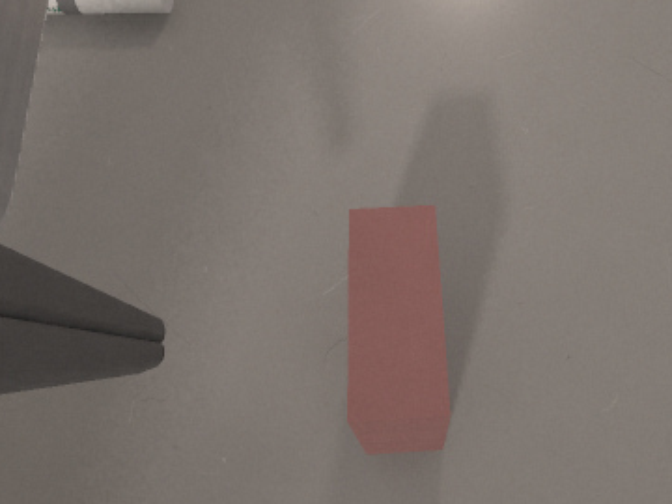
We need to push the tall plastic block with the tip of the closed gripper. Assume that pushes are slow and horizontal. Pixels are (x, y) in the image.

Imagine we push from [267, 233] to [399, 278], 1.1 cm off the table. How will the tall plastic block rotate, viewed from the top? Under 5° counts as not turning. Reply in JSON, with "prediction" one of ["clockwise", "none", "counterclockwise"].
{"prediction": "clockwise"}

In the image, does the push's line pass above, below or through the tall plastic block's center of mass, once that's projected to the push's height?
Above it

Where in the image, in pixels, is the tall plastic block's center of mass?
[398, 337]

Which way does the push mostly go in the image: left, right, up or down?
right
